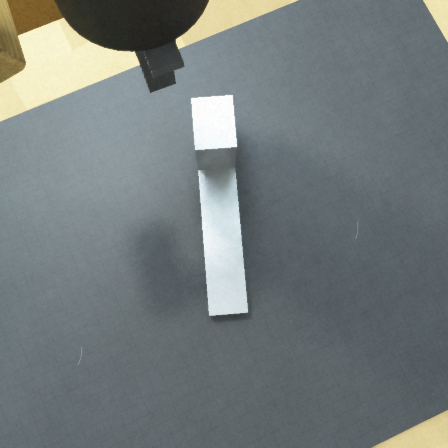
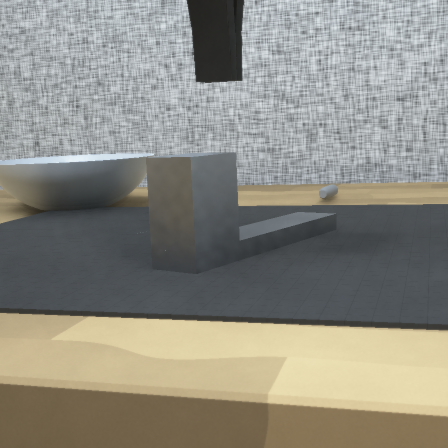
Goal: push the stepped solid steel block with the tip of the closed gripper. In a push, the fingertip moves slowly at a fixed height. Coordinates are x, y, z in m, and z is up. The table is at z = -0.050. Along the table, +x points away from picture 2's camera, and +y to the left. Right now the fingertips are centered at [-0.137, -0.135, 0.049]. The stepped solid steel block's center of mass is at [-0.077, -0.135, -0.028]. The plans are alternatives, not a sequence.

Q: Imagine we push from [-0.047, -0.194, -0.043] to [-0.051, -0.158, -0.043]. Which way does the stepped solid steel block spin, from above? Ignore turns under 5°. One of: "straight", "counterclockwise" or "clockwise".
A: counterclockwise

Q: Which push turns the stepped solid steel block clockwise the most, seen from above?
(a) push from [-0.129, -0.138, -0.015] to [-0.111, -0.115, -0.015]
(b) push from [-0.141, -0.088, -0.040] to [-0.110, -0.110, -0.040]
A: (a)
